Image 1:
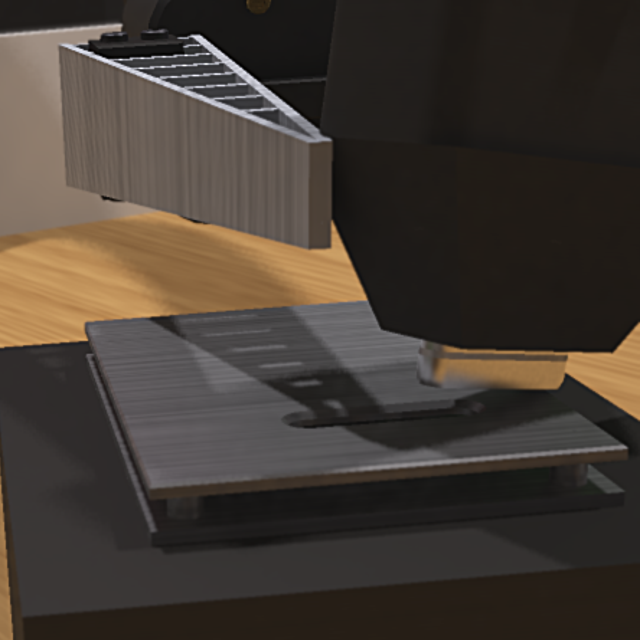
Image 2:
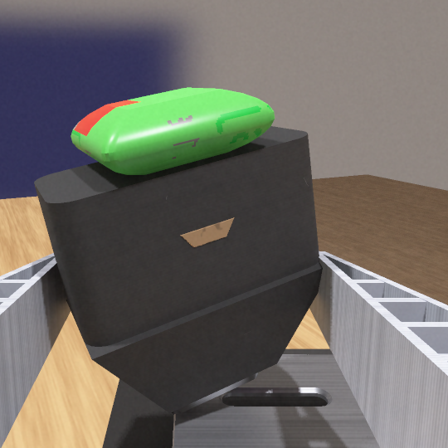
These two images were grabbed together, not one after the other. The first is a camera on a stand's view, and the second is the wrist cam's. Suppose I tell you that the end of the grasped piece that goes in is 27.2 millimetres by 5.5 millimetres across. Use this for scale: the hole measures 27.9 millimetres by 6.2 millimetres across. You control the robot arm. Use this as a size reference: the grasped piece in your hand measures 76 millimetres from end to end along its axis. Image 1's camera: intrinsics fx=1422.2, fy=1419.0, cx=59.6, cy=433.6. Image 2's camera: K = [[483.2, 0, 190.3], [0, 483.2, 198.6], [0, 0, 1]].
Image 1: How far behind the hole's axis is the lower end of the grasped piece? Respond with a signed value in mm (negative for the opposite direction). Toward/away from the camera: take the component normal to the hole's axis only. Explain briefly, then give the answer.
Image 1: lower end at (489, 385), hole at (383, 413)
Image 2: lower end at (214, 389), hole at (275, 396)
Let g be the gap along the axis, d the offset away from image 1's camera, and s the offset to the right in image 1
s ≈ 14.9 mm
In image 1 it looks 4.2 mm out along the axis: 0.95 g + 0.31 d - 0.01 s = 4.2
In image 2 it looks -0.1 mm out along the axis: 0.83 g - 0.55 d + 0.08 s = -0.1
Solving: g = 2.6 mm, d = 6.2 mm
Answer: 6.2

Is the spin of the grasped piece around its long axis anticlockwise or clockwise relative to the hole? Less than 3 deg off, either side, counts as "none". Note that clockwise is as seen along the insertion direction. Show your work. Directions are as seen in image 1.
Across its lower end, its midline runs from (476, 382) to (502, 389)
Matched to the hole, that would run from (483, 382) to (496, 388)
So it's rolled about 24° anticlockwise
Answer: Anticlockwise

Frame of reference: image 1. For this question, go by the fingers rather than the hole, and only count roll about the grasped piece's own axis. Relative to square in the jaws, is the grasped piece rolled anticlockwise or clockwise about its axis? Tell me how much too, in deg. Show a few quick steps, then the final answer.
Across its lower end, its midline runs from (476, 382) to (502, 389)
Square in the fingers, that would run from (483, 382) to (496, 388)
So it's rolled about 24° anticlockwise
Answer: 24 deg anticlockwise

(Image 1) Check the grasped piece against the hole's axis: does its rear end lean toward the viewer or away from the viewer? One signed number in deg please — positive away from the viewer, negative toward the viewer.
9
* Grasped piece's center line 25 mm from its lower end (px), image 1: (518, 213)
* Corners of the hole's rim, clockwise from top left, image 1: (285, 414), (468, 399), (483, 412), (295, 427)
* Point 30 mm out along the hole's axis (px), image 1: (385, 208)
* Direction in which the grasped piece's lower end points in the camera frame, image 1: [-0.10, 0.97, 0.20]
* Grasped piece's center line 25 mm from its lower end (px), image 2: (199, 306)
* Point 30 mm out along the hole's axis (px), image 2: (279, 290)
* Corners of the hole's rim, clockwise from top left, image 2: (222, 389), (323, 389), (330, 404), (223, 403)
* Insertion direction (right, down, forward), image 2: [0.00, 0.98, 0.21]
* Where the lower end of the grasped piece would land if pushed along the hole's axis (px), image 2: (214, 398)
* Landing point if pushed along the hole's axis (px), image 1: (489, 402)
